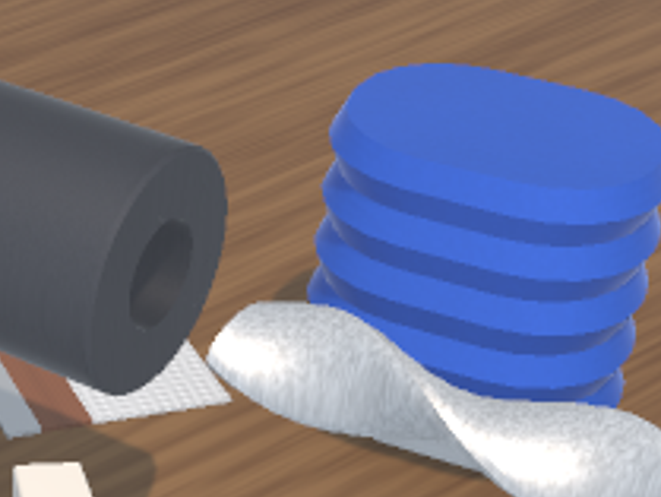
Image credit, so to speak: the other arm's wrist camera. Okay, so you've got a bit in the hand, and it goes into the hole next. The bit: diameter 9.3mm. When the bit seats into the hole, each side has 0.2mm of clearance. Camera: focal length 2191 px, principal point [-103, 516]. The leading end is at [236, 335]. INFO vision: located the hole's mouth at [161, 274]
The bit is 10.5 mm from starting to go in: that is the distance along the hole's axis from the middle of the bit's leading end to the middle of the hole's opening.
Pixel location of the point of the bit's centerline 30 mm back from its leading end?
[597, 470]

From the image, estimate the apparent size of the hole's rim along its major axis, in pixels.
118 px

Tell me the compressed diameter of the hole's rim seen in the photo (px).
50 px

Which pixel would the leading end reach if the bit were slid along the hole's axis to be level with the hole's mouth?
[125, 293]

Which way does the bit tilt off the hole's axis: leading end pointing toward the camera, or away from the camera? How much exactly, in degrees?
0°

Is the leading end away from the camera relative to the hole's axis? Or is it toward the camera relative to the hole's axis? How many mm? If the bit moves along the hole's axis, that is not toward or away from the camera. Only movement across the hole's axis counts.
toward, 5.1 mm

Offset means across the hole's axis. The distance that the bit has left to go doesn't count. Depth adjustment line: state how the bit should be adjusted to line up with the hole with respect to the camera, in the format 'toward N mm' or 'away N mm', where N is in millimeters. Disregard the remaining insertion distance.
away 5.1 mm

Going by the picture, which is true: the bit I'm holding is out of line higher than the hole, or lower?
lower

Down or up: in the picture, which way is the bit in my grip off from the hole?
down
